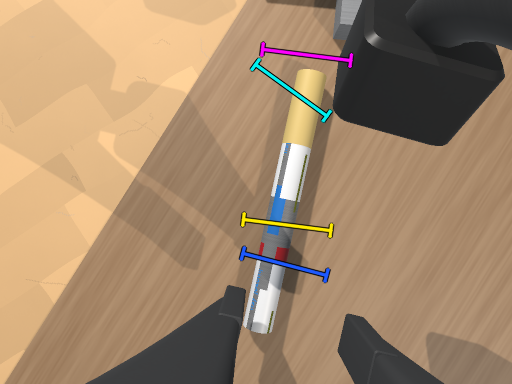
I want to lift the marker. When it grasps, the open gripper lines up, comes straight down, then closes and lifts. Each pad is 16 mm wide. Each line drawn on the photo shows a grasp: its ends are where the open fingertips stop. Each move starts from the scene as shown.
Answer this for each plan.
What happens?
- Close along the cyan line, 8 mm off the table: It's held firmly, and lifts cleanly.
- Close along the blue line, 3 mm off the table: It's held firmly, and lifts cleanly.
